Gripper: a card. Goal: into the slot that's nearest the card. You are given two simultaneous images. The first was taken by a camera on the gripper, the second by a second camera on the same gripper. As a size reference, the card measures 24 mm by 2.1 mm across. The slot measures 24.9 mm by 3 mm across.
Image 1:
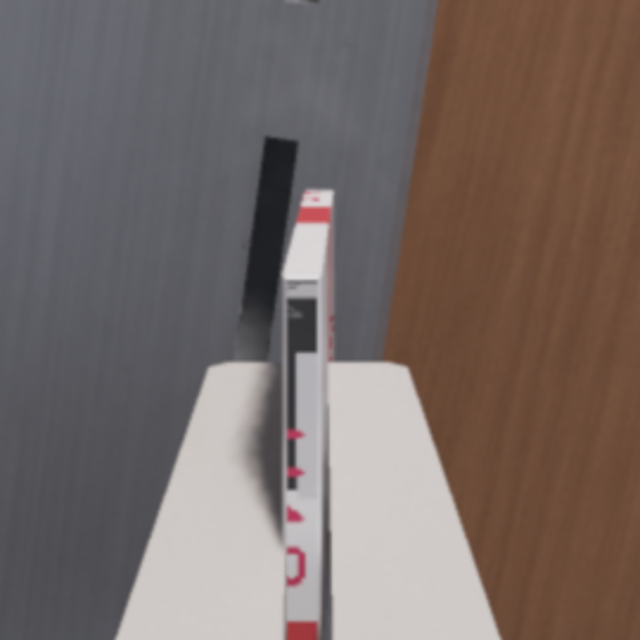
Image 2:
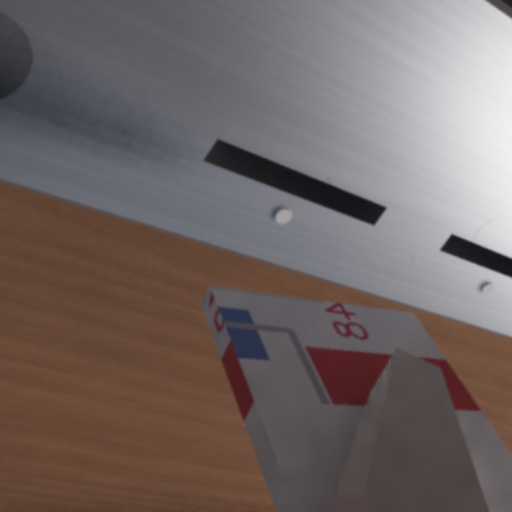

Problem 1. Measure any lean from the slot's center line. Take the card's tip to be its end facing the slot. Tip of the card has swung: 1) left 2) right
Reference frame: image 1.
2
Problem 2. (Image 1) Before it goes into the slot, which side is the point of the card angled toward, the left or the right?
It's angled toward the right.
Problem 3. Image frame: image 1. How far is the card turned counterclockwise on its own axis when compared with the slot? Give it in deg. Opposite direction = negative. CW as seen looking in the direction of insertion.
8
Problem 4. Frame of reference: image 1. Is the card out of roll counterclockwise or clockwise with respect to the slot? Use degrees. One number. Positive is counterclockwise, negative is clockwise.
8
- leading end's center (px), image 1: (319, 342)
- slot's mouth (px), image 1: (262, 276)
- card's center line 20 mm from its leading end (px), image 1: (309, 421)
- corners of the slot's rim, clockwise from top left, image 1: (264, 136), (298, 140), (259, 413), (226, 408)
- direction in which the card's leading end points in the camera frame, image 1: [0.04, -0.15, 0.99]
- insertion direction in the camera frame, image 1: [-0.01, -0.14, 0.99]
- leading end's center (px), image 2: (315, 307)
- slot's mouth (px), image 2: (302, 186)
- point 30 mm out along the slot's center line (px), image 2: (405, 367)
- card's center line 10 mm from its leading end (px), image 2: (352, 374)
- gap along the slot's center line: 16.4 mm
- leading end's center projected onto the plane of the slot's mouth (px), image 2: (271, 216)
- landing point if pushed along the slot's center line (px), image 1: (316, 296)
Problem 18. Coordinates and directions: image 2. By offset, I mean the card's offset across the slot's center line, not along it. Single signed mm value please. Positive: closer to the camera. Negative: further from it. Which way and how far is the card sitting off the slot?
-1.9
